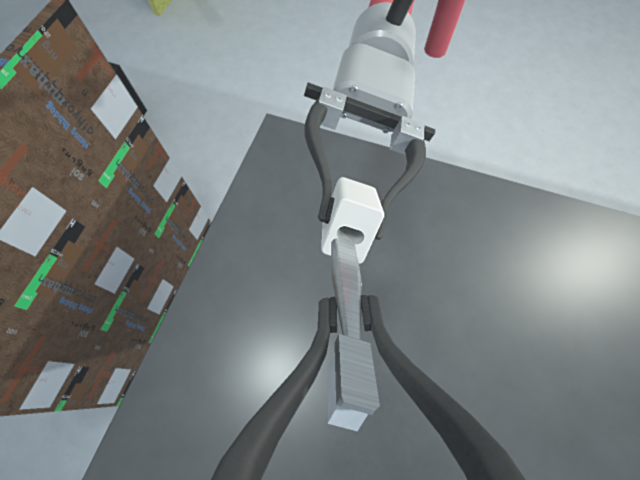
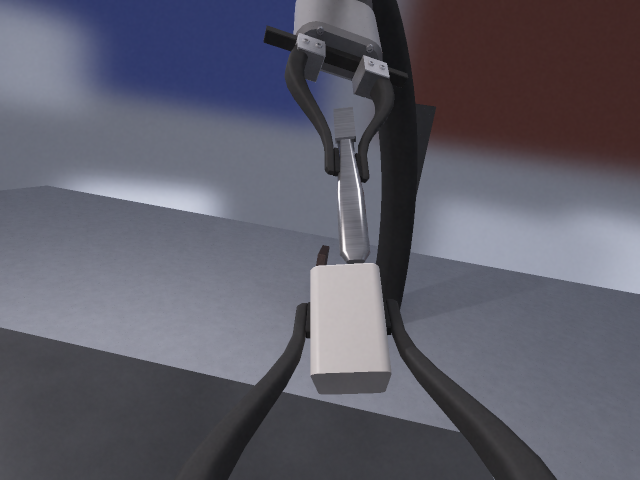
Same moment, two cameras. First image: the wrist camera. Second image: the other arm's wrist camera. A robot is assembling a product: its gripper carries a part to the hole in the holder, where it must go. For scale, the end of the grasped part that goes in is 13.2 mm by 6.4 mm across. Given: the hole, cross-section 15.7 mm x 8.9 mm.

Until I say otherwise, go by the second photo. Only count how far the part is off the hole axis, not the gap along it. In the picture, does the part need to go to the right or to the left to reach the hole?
It needs to go to the left.
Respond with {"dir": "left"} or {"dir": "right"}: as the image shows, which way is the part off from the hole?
{"dir": "right"}
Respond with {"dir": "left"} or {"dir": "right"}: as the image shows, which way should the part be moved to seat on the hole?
{"dir": "left"}
